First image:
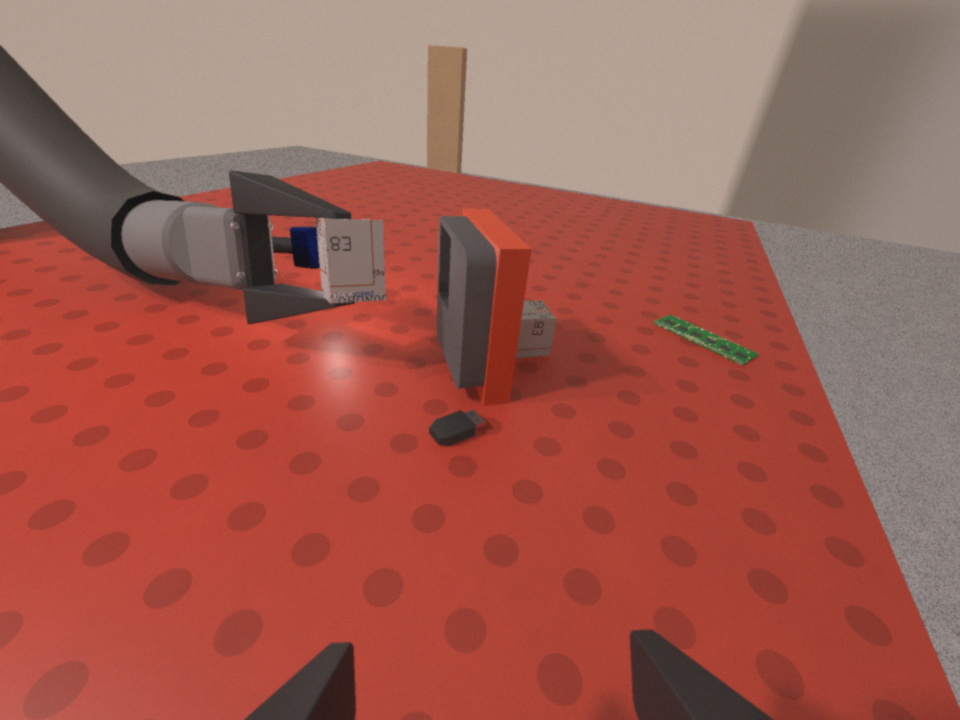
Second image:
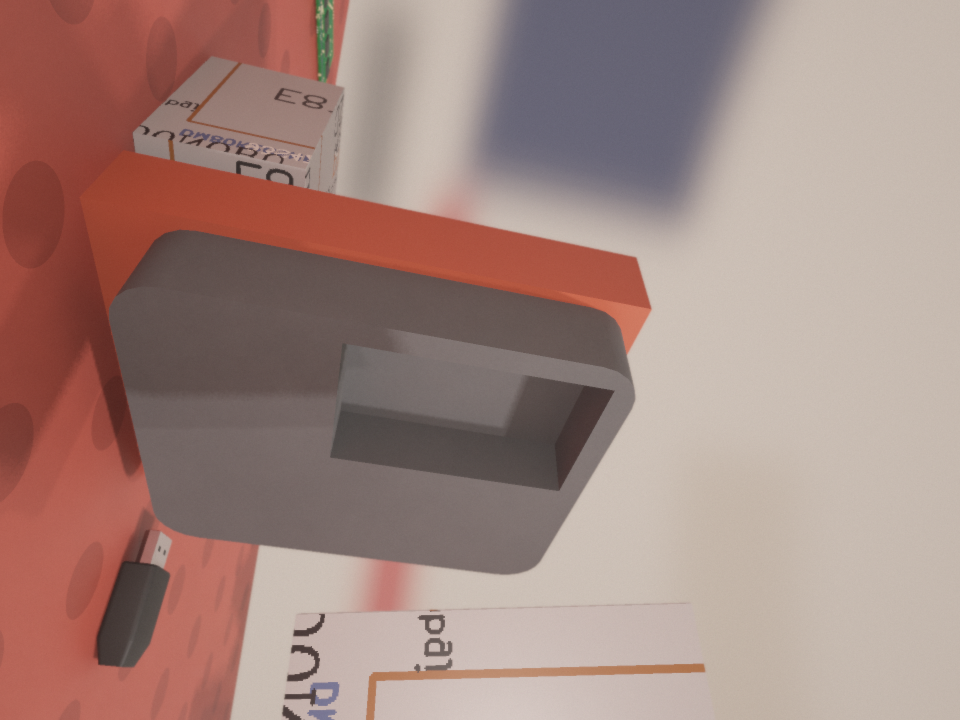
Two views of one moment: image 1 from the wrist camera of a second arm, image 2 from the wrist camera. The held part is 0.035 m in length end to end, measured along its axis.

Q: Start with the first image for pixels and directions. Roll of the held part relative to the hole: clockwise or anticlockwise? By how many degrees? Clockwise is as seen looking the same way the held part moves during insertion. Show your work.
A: Across its leading end, its midline runs from (376, 220) to (379, 296)
Matched to the hole, that would run from (378, 221) to (377, 293)
So it's rolled about 15° anticlockwise
=> 15° anticlockwise
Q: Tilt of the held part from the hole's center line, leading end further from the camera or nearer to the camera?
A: Further
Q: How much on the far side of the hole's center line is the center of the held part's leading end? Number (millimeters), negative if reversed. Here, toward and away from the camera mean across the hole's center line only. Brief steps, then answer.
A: The first image: leading end at (377, 259), hole at (444, 267)
The second image: leading end at (494, 634), hole at (463, 426)
Let g be the gap along the axis, d the offset away from the first image's camera, and s the offset downward in the first image
s ≈ -6.5 mm
In the first image it looks 44.1 mm out along the axis: 0.98 g + 0.2 d = 44.1
In the second image it looks 30.4 mm out along the axis: 0.76 g - 0.64 d + 0.11 s = 30.4
Solving: g = 44.2 mm, d = 3.9 mm
=> 3.9
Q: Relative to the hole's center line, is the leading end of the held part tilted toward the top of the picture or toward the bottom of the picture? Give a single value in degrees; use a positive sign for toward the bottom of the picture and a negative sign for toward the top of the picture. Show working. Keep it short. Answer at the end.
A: Leading end at (377, 259)
30 mm back along its center line: (331, 259)
If it were straight, that would be at (330, 260)
The difference has a component of 0.2 px toward the top of the picture
At about 1.6 px/mm, that's 0.2 / 1.6 = 0.1 mm
Its rear end leans asin(0.1 / 30) = 0° that way
=> 0
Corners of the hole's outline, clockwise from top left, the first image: (440, 222), (451, 238), (448, 312), (438, 291)
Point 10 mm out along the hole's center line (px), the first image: (430, 267)
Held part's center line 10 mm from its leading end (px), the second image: (496, 711)
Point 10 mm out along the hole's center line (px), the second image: (462, 466)
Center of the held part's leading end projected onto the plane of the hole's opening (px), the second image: (493, 410)
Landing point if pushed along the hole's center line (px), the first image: (442, 257)
